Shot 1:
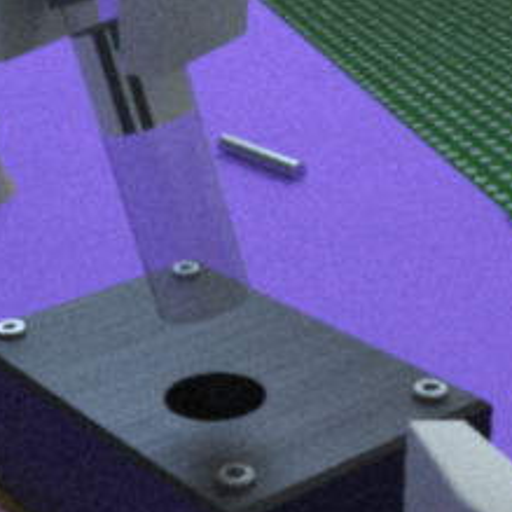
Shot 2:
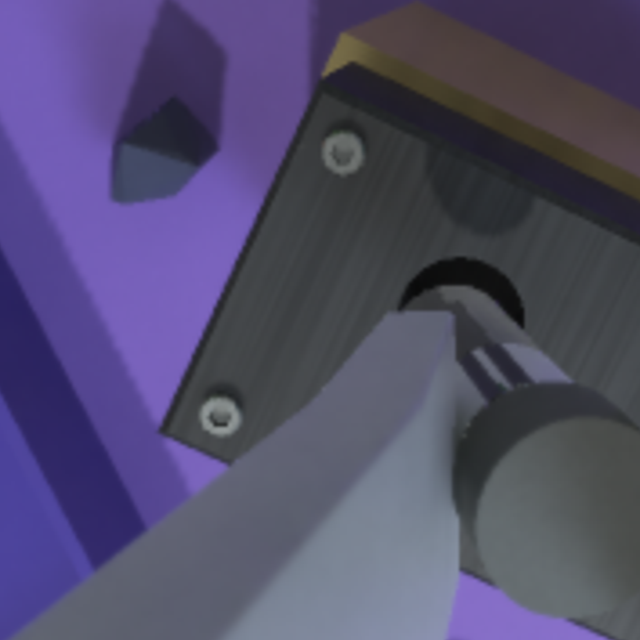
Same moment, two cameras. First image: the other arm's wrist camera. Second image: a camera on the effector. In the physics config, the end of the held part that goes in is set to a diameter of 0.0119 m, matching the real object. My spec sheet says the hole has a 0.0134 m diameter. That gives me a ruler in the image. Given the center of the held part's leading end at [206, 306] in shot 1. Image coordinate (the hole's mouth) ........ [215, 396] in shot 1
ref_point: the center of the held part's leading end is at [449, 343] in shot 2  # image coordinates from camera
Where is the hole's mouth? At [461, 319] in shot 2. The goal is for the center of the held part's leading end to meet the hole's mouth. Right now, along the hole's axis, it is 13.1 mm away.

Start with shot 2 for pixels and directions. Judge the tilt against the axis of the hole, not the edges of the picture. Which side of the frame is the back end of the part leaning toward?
Right

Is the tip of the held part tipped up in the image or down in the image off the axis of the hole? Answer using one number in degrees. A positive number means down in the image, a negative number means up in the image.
0.1

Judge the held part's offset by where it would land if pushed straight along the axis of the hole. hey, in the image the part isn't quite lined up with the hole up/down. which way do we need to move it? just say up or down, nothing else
down

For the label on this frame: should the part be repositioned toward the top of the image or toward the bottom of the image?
Bottom
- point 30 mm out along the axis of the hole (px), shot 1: [204, 174]
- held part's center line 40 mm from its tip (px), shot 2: [547, 476]
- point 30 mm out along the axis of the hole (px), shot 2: [431, 403]
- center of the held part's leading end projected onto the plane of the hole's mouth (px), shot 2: [461, 311]
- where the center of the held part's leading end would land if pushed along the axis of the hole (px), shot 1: [211, 399]
